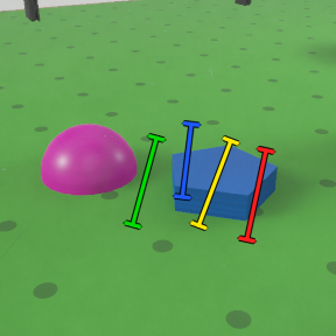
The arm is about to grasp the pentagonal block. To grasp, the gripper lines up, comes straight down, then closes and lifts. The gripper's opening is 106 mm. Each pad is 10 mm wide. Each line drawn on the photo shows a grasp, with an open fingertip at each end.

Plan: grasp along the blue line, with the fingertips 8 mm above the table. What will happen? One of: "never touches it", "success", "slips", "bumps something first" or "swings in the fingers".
bumps something first
